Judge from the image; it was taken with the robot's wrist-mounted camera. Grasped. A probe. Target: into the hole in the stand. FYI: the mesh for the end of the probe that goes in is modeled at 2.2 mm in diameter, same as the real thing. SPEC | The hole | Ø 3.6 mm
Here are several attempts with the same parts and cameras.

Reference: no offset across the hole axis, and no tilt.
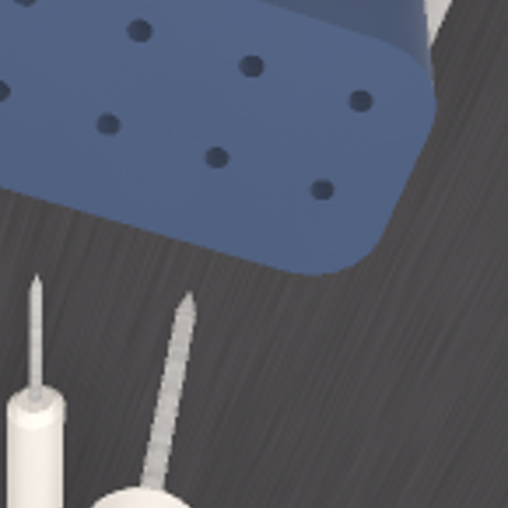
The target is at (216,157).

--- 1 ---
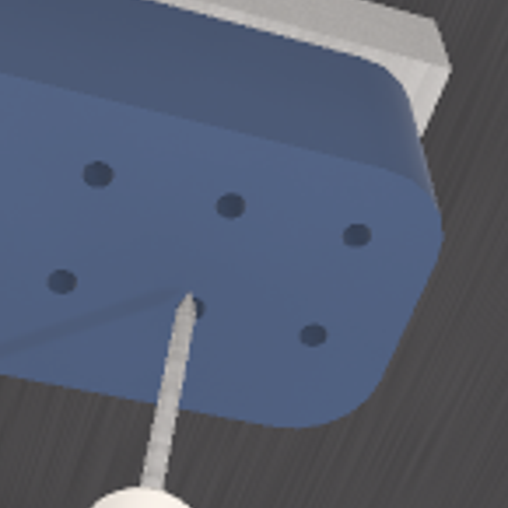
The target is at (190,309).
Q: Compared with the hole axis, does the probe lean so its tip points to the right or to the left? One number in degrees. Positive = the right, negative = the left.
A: 6
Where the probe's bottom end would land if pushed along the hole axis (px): (190,286)
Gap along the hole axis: 0.0012 m

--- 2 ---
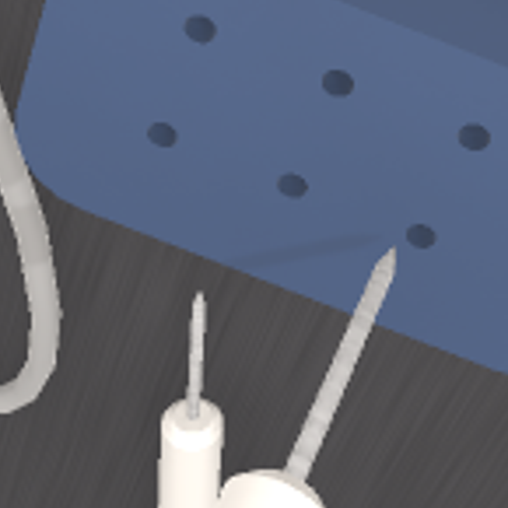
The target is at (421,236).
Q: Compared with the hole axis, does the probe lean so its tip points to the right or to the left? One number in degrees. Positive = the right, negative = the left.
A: 11
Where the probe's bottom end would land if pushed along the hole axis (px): (397,233)
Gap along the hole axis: 0.0023 m

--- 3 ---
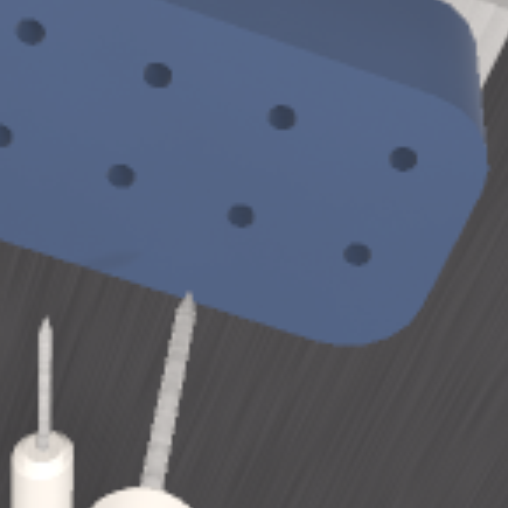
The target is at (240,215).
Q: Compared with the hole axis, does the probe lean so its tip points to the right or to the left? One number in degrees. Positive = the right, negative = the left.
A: -2
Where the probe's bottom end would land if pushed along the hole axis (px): (204,235)
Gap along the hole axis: 0.0108 m
